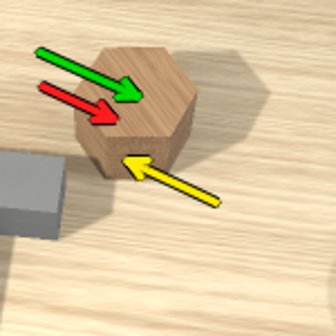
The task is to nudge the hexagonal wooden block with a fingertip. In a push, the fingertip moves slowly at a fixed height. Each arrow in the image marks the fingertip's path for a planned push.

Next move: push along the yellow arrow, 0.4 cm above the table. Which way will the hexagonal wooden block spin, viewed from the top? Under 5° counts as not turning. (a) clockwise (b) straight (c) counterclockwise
a
